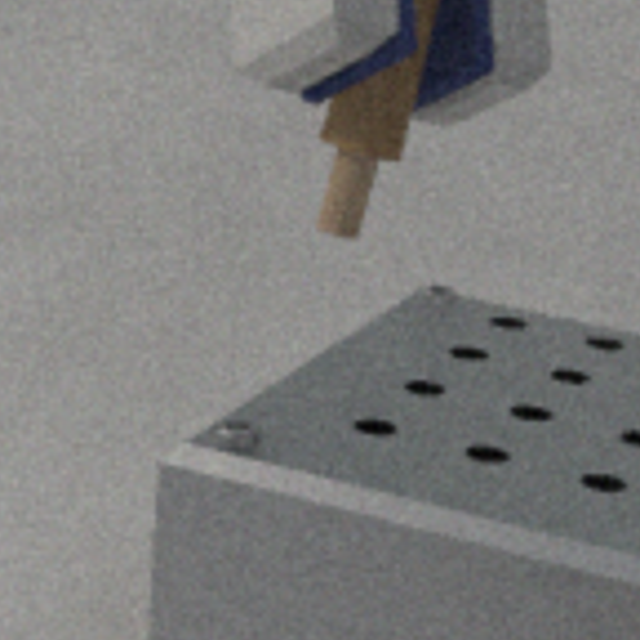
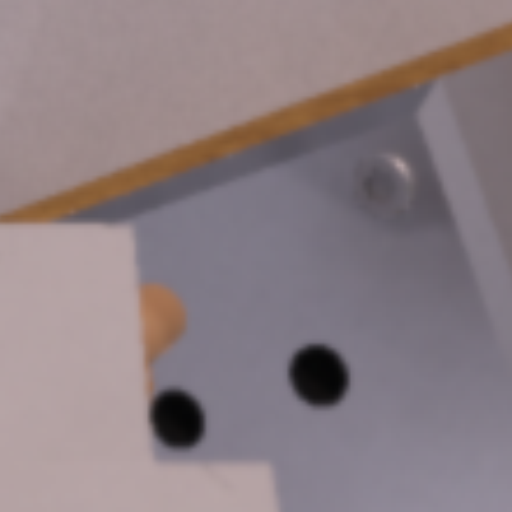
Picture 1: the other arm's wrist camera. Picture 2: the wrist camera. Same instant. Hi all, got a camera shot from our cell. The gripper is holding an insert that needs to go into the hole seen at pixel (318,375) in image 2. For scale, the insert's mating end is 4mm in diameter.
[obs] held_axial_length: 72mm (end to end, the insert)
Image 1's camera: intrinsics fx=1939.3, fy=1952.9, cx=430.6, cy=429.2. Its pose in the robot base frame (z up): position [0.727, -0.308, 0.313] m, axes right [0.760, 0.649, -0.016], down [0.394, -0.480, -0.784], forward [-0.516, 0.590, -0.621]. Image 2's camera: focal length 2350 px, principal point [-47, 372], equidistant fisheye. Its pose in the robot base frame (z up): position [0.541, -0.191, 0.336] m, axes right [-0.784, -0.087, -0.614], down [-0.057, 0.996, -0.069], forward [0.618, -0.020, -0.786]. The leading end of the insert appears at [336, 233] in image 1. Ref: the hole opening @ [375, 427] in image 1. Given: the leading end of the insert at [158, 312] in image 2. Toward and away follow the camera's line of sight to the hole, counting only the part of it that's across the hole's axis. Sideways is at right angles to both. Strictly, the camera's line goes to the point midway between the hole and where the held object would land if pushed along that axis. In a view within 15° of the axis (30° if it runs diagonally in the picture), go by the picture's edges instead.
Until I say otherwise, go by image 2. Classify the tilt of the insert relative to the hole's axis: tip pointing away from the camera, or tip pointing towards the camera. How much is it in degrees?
Can't tell exactly from this view: somewhere between 26° towards and 3° away. A closer look or another angle would help.

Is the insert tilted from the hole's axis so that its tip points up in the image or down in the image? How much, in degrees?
Hard to tell from this view: probably between 34° up and 6° up. A closer look or another angle would help.

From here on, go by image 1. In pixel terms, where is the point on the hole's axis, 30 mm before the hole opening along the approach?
[404, 133]

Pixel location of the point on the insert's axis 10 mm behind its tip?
[365, 128]

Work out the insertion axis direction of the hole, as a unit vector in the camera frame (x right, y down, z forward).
[-0.10, 0.93, 0.36]

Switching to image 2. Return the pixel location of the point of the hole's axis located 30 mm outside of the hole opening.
[116, 498]

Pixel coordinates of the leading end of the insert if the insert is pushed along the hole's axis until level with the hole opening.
[301, 244]

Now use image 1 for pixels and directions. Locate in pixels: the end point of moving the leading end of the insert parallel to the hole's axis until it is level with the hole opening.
[317, 450]

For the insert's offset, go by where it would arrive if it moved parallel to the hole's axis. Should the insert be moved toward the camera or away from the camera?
away from the camera

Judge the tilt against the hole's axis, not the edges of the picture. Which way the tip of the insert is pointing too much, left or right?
It points too much to the left.
